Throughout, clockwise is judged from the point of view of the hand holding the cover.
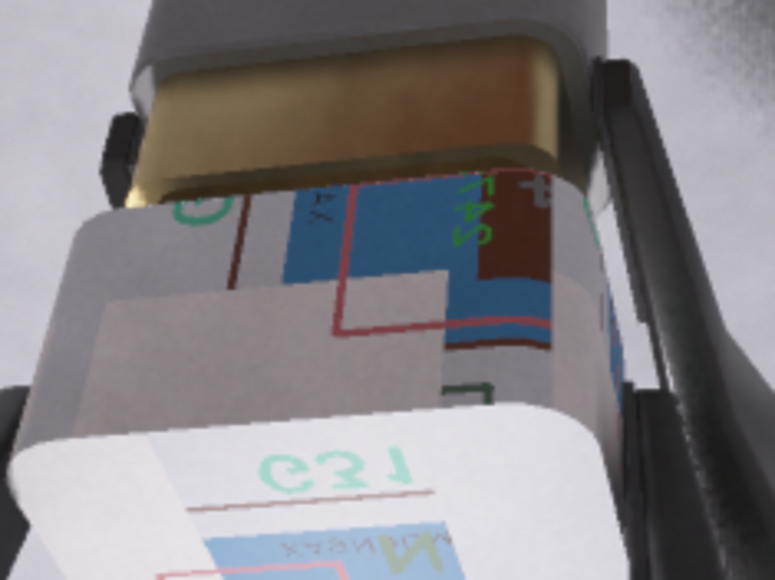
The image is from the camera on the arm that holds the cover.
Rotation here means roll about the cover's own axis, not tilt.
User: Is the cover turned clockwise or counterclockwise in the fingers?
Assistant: counterclockwise
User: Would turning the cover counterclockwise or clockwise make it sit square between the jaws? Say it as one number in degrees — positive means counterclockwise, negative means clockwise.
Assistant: -8
